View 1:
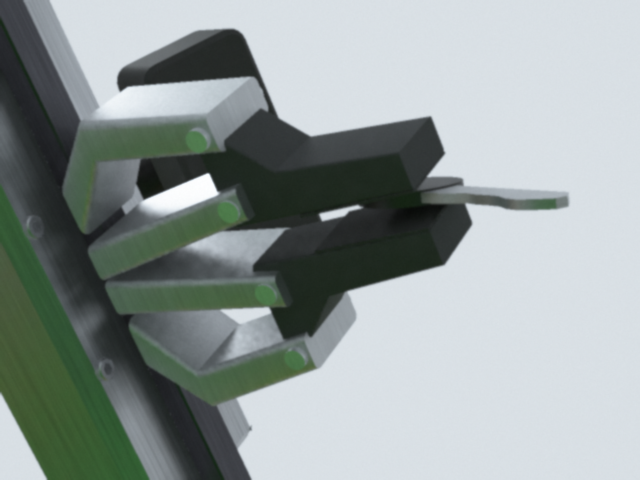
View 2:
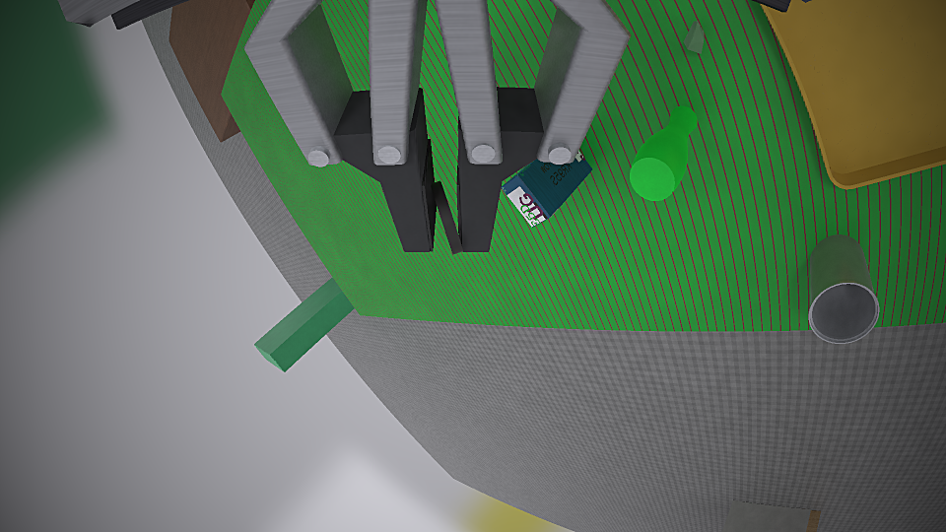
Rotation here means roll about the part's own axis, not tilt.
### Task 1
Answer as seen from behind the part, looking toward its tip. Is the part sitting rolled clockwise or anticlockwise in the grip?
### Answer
anticlockwise

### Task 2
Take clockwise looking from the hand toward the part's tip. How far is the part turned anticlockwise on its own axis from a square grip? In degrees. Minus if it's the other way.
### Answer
18
